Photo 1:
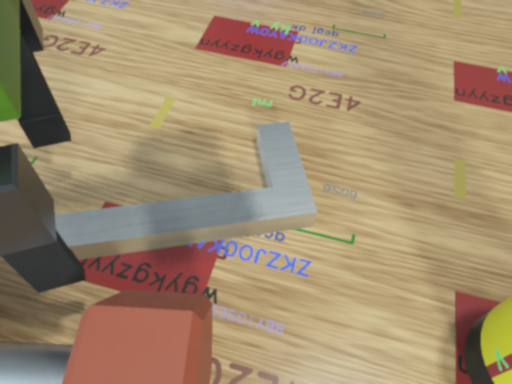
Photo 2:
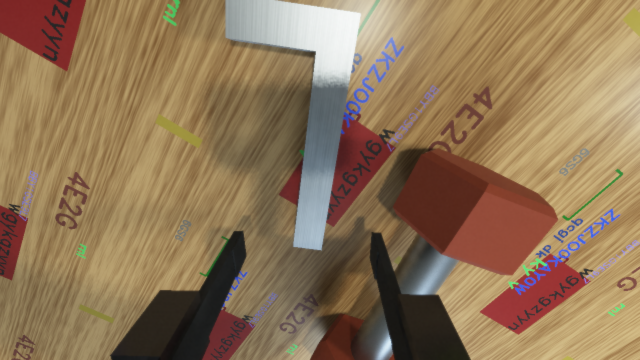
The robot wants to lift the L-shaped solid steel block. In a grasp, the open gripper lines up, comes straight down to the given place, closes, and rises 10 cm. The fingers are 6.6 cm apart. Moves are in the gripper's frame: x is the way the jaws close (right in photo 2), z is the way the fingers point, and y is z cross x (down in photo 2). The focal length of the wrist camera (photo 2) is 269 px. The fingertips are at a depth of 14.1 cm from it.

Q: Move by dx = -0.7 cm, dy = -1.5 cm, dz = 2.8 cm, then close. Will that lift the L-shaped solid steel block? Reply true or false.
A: true
